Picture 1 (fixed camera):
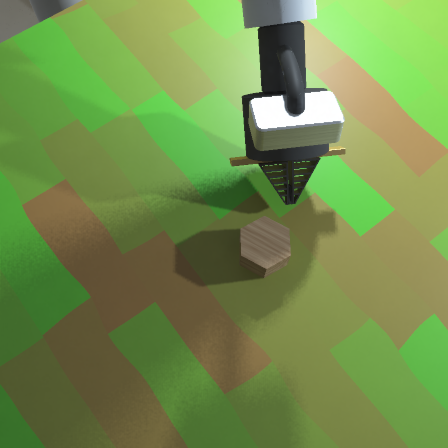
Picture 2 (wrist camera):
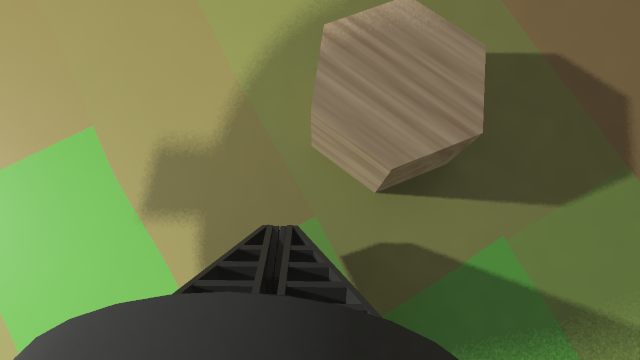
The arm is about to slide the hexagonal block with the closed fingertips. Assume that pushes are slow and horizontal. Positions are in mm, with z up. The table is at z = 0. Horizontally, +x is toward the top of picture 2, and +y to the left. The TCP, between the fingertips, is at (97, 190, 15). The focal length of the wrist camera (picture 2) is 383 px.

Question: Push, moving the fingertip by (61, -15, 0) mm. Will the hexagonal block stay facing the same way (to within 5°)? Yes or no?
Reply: No

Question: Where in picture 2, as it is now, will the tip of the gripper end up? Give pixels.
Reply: (332, 48)

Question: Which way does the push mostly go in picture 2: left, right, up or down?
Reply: up

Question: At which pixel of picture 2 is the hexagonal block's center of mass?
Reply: (390, 100)

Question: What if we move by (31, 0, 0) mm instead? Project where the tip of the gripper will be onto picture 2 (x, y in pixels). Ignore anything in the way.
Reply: (283, 133)

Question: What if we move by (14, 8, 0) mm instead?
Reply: (254, 188)
